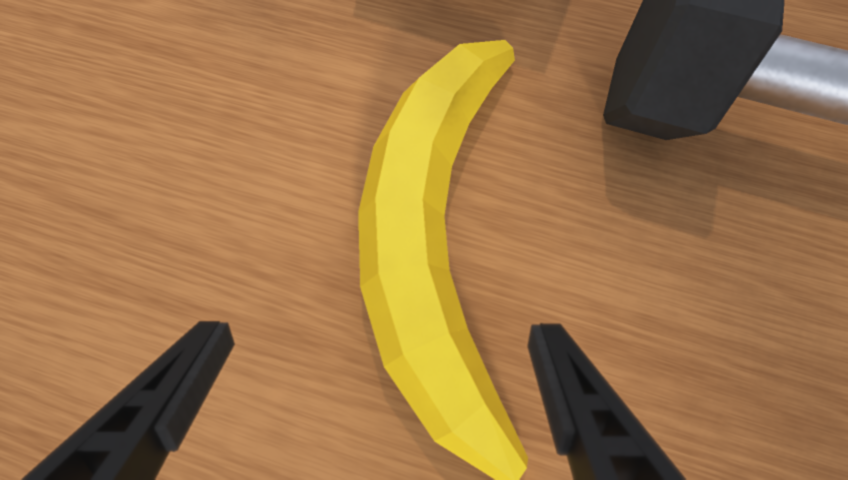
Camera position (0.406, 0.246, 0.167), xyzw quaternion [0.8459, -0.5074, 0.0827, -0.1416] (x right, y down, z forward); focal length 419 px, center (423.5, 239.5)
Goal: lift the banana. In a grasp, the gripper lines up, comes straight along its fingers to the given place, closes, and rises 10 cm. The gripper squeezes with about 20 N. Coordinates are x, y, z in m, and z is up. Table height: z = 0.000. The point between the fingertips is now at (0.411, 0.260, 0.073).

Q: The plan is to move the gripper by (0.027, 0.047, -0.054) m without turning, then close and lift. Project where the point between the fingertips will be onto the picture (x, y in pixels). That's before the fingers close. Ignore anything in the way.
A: (323, 225)

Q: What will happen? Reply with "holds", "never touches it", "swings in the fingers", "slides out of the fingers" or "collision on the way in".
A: collision on the way in
